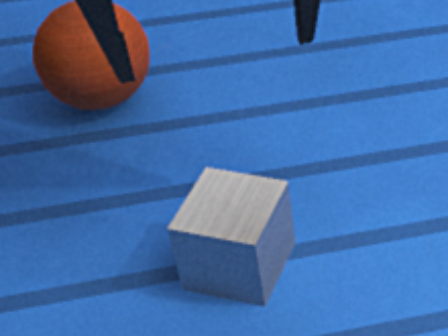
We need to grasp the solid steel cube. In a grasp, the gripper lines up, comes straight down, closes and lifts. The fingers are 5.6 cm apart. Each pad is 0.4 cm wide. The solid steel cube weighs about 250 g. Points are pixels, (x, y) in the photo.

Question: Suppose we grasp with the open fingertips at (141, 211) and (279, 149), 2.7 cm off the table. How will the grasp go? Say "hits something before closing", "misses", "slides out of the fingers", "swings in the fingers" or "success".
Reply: slides out of the fingers
